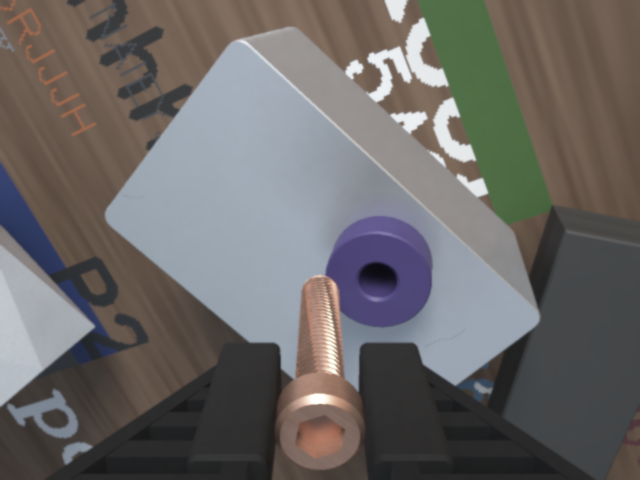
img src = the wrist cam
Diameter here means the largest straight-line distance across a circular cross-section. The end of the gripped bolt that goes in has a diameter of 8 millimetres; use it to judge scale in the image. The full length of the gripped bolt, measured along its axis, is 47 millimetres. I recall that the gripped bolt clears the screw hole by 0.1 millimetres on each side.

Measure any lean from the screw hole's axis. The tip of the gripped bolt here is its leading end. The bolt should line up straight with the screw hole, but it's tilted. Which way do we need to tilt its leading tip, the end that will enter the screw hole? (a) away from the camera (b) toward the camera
b
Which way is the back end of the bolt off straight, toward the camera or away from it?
Toward the camera, by 6°.
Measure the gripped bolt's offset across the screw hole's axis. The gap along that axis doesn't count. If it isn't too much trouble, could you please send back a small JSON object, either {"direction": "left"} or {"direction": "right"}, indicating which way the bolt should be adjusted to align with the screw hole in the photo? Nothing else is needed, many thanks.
{"direction": "right"}
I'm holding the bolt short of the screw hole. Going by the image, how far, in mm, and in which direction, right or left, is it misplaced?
11.0 mm, left
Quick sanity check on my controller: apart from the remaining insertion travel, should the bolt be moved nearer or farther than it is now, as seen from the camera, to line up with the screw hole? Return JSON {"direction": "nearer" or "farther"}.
{"direction": "nearer"}
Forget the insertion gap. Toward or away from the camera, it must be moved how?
Toward the camera
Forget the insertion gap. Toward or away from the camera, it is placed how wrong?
Too far away from the camera
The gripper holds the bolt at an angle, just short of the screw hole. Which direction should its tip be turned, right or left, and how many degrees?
Right, 9 degrees
